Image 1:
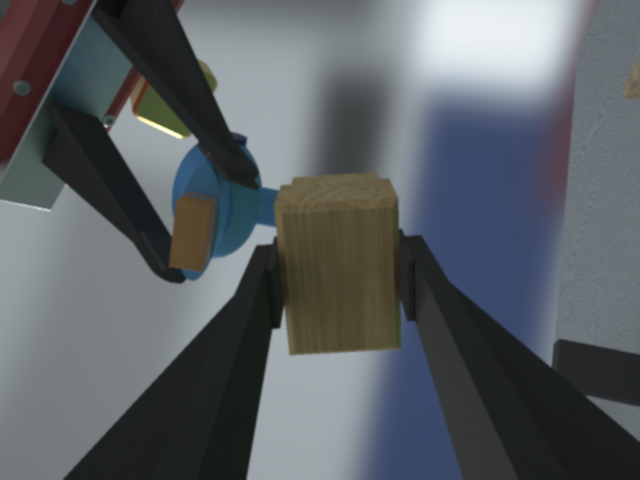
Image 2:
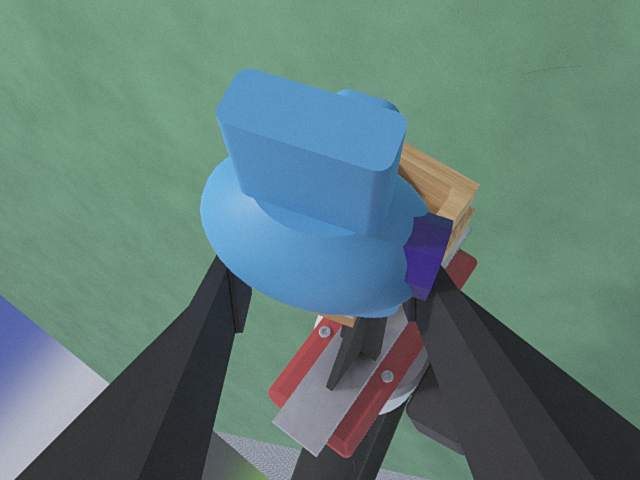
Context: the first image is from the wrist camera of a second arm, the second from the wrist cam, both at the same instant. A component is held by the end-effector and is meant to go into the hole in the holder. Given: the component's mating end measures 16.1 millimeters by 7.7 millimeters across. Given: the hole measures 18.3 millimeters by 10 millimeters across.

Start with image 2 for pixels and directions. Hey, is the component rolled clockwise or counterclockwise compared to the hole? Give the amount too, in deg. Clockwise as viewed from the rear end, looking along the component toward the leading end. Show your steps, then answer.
Across its leading end, its midline runs from (289, 286) to (357, 310)
Matched to the hole, that would run from (294, 278) to (352, 319)
So it's rolled about 15° counterclockwise
Answer: Counterclockwise, 15 deg
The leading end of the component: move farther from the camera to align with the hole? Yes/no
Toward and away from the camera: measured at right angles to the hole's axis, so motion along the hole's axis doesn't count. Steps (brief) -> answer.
Image 2: leading end at (322, 298), hole at (409, 183)
Image 1: leading end at (188, 239), hole at (337, 232)
Let g be the gap along the axis, d the offset away from image 2's camera, and s the offset to the right in image 2
s ≈ -15.6 mm
In image 2 it looks -27.3 mm out along the axis: 0.52 g + 0.85 d + 0.1 s = -27.3
In image 1 it looks 0.5 mm out along the axis: 0.32 g - 0.43 d + 0.84 s = 0.5
Solving: g = 1.0 mm, d = -30.9 mm
Answer: Yes
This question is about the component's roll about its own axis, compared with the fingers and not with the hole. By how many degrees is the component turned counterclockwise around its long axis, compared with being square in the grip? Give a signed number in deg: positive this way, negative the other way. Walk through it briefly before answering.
Across its leading end, its midline runs from (289, 286) to (357, 310)
Square in the fingers, that would run from (286, 300) to (359, 296)
So it's rolled about 25° clockwise
Answer: -25
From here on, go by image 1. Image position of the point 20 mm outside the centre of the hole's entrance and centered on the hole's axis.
(336, 207)
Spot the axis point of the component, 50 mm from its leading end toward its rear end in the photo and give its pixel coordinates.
(226, 186)
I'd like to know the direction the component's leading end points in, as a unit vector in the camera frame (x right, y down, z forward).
[0.00, 0.35, -0.94]
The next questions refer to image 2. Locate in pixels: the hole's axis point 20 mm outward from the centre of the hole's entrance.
(422, 131)
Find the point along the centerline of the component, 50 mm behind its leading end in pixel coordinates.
(314, 172)
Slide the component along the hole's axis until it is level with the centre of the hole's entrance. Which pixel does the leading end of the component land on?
(322, 299)
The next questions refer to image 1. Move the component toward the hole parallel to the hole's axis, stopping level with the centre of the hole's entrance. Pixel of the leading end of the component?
(187, 240)
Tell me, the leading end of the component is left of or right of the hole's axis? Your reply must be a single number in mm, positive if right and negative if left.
-31.7
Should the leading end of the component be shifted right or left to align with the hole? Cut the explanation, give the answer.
Right
